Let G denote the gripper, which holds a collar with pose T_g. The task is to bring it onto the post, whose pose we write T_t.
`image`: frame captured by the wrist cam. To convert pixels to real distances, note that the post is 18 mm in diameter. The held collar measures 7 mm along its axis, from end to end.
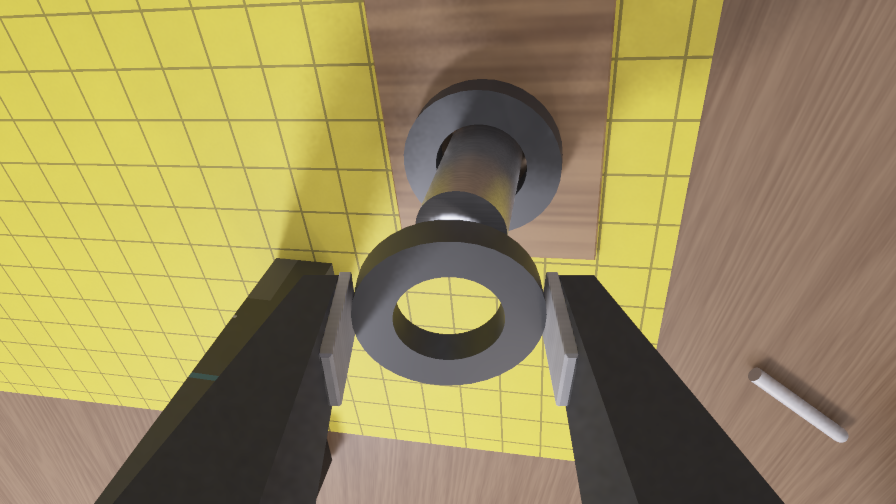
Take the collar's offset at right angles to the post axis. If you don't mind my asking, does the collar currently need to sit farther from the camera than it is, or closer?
closer
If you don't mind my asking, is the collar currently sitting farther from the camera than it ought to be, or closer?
farther
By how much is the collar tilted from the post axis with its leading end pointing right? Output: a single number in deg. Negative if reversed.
-11
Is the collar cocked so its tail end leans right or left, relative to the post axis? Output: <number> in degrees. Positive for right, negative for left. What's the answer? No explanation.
+11
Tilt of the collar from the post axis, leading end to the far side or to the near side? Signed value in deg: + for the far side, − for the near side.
+3
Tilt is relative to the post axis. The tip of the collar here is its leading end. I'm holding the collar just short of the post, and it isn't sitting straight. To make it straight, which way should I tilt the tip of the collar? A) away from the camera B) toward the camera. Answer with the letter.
B
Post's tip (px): [460, 231]
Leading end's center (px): [448, 295]
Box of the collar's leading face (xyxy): [356, 218, 540, 359]
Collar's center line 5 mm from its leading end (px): [448, 312]
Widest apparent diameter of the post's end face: 93 px
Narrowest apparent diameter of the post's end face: 75 px
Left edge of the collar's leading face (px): [357, 279]
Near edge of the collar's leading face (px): [471, 220]
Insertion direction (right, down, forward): [0.19, -0.58, 0.79]
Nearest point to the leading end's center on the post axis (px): [456, 246]
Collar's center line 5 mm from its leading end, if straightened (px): [443, 312]
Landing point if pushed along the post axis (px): [453, 280]
